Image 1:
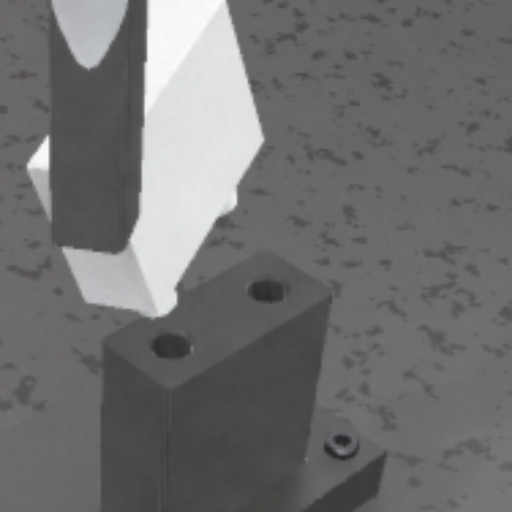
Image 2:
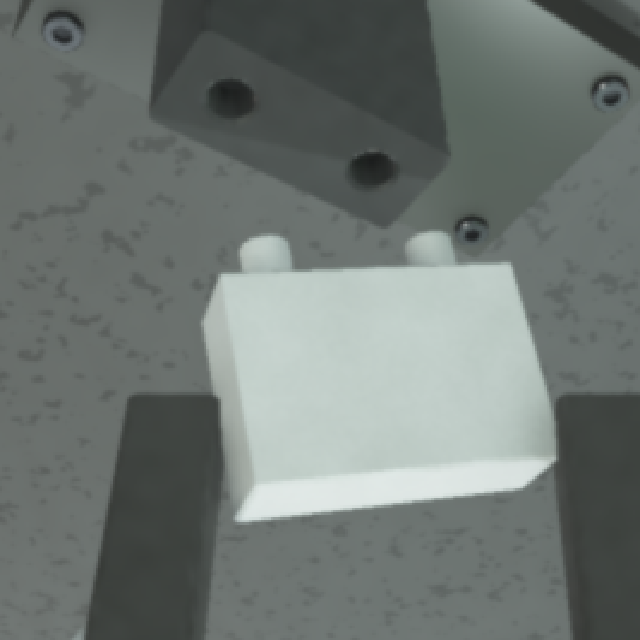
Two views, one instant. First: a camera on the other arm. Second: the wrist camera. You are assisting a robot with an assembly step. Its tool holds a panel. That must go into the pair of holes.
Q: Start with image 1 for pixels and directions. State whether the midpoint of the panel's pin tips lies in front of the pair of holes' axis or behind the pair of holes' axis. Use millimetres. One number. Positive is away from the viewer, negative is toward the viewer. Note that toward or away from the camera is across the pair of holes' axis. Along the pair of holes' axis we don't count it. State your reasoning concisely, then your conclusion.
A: Image 1: leading end at (189, 255), pair of holes at (220, 315)
Image 2: leading end at (346, 241), pair of holes at (303, 138)
Let g be the gap along the axis, d the offset away from image 1's camera, and s the offset to the right in image 1
s ≈ -4.9 mm
In image 1 it looks 7.7 mm out along the axis: 0.79 g + 0.62 d + 0.01 s = 7.7
In image 2 it looks 4.6 mm across the axis (right is positive): -0.99 d - 0.17 s = 4.6
Solving: g = 12.8 mm, d = -3.8 mm
Final answer: -3.8
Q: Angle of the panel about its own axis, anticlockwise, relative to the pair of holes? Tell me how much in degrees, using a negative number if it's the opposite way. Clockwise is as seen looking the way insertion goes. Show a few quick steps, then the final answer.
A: Across its leading end, its midline runs from (173, 253) to (206, 257)
Matched to the pair of holes, that would run from (176, 248) to (203, 261)
So it's rolled about 19° anticlockwise
Final answer: 19
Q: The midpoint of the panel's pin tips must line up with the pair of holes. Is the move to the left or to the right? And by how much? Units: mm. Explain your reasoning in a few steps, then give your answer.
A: Leading end at (189, 255), pair of holes at (220, 315)
Gap along the axis ≈ 13.0 mm
Pushed straight in, it lands at (184, 329)
Its miss has a component of 34.7 px to the left
Scale that way ≈ 7.01 px/mm
Offset = 34.7 / 7.01 = 5.0 mm
Final answer: right, 5.0 mm
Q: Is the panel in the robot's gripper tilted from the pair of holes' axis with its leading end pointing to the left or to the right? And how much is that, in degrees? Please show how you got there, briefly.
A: Leading end at (189, 255)
20 mm back along its center line: (149, 138)
If it were straight, that would be at (199, 124)
The difference has a component of 48.7 px to the left
At about 8.01 px/mm, that's 48.7 / 8.01 = 6.1 mm
Its back end leans asin(6.1 / 20) = 18° that way, so its leading end points to the right
Final answer: right, 18 degrees
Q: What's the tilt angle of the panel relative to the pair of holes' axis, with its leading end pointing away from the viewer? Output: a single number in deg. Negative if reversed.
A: 7
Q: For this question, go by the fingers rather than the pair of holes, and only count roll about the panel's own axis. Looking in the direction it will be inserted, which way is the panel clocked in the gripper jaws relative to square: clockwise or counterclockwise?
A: Clockwise
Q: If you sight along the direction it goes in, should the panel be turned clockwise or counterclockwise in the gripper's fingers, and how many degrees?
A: Counterclockwise, 18 degrees
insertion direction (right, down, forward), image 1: [-0.03, 0.70, 0.71]
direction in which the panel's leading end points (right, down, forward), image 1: [0.29, 0.61, 0.74]
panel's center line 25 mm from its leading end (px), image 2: (392, 449)
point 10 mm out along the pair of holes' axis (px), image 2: (304, 196)
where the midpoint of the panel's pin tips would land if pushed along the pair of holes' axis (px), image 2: (342, 165)
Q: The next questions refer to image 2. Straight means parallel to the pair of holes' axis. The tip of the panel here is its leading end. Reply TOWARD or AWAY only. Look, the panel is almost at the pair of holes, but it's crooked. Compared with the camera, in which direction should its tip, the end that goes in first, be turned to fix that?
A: AWAY
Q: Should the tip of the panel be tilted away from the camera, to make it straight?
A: Yes
